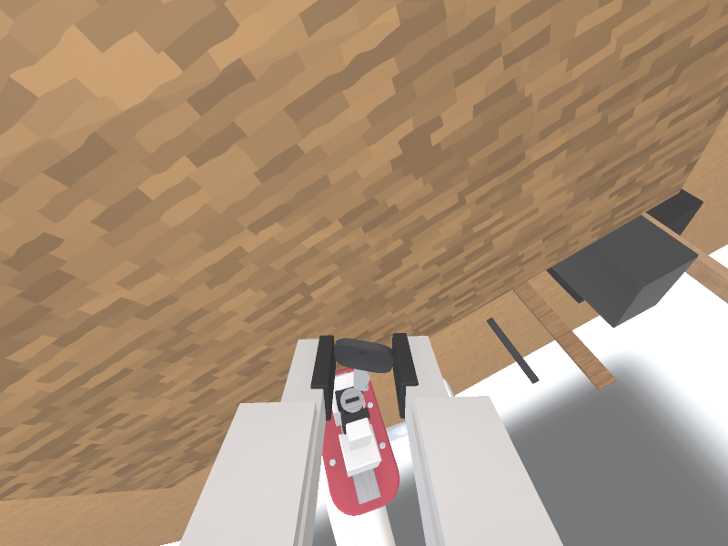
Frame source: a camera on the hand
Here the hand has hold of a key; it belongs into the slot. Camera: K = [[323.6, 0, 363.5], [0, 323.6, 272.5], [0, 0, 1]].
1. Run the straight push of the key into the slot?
No. Twist the key 27° anticlockwise, as seen from its tail end. Shift the key 5.1 mm to the left. Then slide it straight in.

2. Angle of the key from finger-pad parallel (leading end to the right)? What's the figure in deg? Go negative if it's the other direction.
-2

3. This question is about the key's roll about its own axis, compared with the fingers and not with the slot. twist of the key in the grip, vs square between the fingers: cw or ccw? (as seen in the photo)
cw

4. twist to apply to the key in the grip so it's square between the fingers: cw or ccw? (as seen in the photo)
ccw
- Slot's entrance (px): x=352, y=399
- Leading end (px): x=361, y=388
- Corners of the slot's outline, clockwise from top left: x=344, y=400, x=358, y=395, x=359, y=399, x=345, y=404
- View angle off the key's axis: 16°
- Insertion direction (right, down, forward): [-0.03, 0.59, 0.81]
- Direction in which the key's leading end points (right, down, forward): [-0.03, 0.59, 0.81]

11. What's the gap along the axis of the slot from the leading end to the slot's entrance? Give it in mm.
Hard to tell from nearly end-on: roughly 10 to 32 mm. A look from the side would settle it.
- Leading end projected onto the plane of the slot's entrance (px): x=360, y=399
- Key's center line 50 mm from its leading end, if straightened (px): x=363, y=353
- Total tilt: 0°
